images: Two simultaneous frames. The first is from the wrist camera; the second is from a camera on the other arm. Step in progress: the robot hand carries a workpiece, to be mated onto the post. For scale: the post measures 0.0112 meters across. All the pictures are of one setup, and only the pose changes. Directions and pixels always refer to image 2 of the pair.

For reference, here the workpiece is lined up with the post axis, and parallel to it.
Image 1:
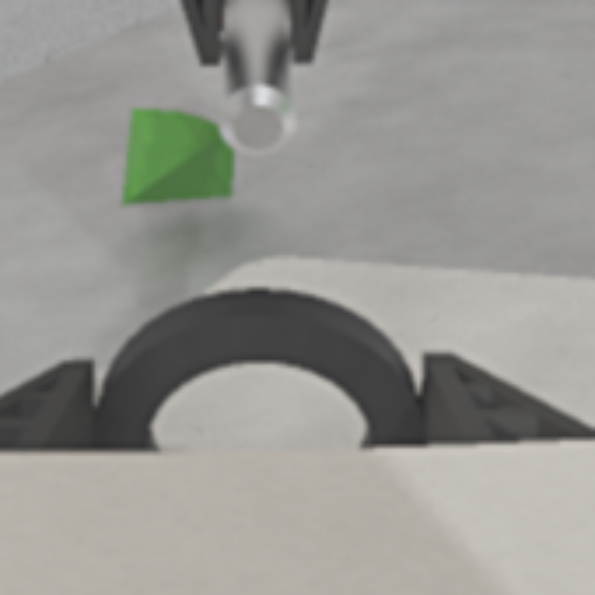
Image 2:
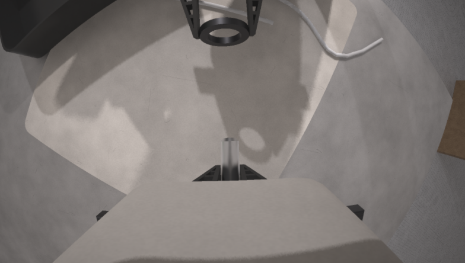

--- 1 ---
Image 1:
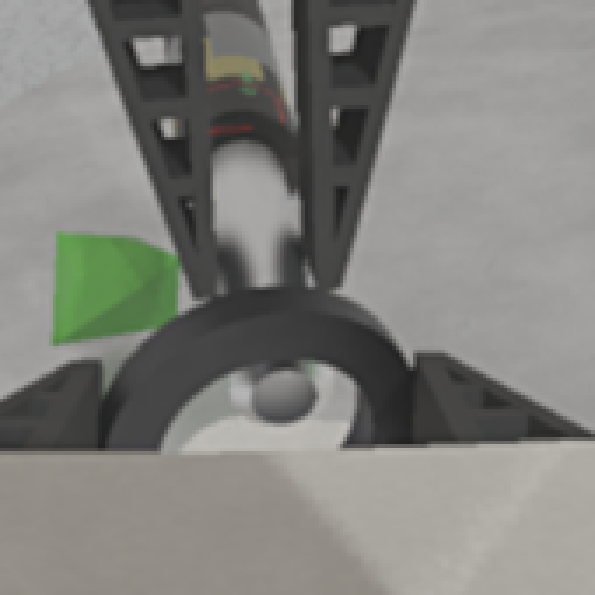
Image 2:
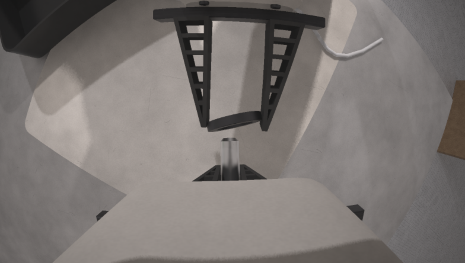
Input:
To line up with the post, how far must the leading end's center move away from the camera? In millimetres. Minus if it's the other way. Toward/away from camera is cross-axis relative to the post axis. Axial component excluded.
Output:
3
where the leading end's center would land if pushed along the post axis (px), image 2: (235, 137)
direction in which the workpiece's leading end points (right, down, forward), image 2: [0.21, 0.98, -0.03]
